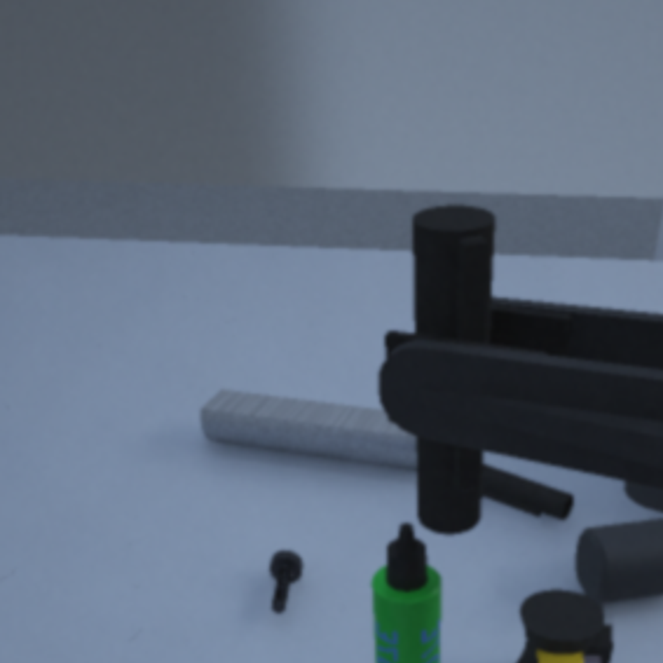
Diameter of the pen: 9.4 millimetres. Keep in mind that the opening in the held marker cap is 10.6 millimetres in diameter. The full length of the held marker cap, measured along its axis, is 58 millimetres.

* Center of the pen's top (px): (406, 526)
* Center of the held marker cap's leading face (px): (449, 517)
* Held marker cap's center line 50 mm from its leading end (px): (453, 267)
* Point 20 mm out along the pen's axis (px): (405, 438)
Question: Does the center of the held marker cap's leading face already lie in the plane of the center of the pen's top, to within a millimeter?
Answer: Yes
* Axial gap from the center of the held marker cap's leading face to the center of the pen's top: 0.6 mm
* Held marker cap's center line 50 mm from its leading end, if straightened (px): (457, 263)
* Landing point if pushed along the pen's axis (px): (449, 519)
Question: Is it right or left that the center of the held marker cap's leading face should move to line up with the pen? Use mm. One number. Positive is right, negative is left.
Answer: -8.9
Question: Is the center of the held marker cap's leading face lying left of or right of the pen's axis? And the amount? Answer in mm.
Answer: Right, 8.9 mm
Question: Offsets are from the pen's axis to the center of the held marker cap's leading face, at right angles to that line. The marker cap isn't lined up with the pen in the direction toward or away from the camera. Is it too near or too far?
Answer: Too far
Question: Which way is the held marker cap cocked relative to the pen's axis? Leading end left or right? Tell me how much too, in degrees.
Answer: Right, 1°
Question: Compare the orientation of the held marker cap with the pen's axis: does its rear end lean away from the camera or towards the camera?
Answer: Towards
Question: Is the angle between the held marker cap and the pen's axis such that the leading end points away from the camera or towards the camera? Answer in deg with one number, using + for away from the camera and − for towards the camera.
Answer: 2
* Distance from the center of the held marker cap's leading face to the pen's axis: 9.3 mm
